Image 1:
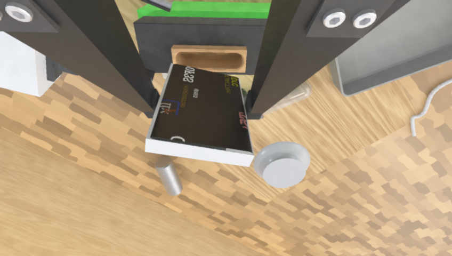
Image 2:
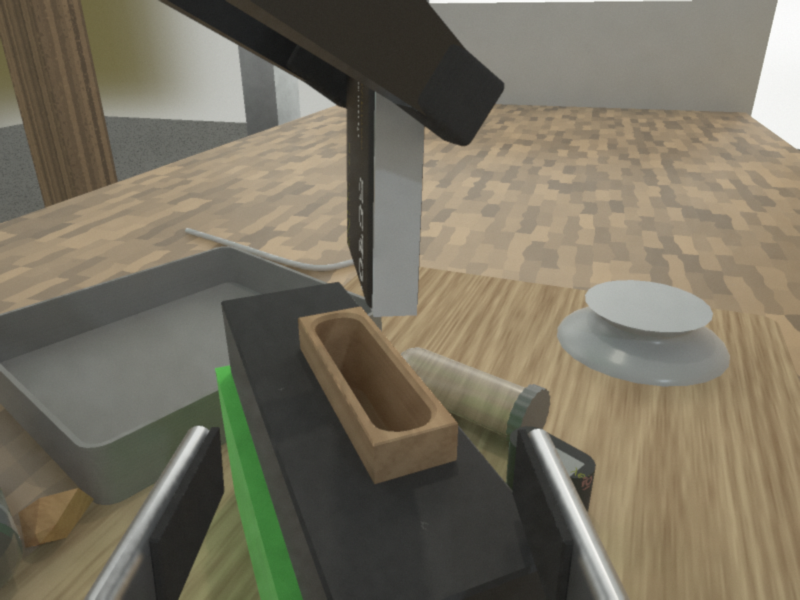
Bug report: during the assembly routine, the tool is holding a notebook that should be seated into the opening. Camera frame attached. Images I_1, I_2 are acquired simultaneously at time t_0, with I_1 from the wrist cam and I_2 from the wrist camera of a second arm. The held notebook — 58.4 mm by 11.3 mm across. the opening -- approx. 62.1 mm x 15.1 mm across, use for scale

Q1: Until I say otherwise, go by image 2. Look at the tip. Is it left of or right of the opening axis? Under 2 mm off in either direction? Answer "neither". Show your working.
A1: Tip at (377, 272), opening at (366, 362)
Gap along the axis ≈ 26.4 mm
Pushed straight in, it lands at (379, 361)
Its miss has a component of 13.3 px right
Scale that way ≈ 3.64 px/mm
Offset = 13.3 / 3.64 = 3.7 mm
Answer: Right
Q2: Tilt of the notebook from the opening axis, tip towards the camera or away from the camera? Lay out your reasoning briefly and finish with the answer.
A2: If it were straight, the notebook would be seen about 67° from end-on
It's seen about 72° from end-on
Its back end leans 72 - 67 = 5° away from the camera, so its tip points towards the camera
Answer: Towards
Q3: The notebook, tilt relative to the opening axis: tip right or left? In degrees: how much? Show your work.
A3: Tip at (377, 272)
30 mm back along its center line: (378, 153)
If it were straight, that would be at (374, 155)
The difference has a component of 4.5 px right
At about 4.21 px/mm, that's 4.5 / 4.21 = 1.1 mm
Its back end leans asin(1.1 / 30) = 2° that way, so its tip points left
Answer: 2° left
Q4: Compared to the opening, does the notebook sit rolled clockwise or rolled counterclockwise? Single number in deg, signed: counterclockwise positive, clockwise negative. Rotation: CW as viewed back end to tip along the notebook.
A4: -13
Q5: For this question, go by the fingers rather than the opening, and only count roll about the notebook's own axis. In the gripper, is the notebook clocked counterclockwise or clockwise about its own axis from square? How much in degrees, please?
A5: 13° clockwise
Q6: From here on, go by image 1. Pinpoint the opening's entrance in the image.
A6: (209, 60)
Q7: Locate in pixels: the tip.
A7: (205, 75)
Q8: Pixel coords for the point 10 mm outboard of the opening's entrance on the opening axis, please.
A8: (208, 64)
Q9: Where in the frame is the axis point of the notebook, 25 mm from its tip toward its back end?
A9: (204, 90)
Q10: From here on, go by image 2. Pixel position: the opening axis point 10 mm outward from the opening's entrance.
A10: (365, 330)
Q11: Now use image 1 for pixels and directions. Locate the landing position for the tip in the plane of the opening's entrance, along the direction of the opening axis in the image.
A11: (208, 64)
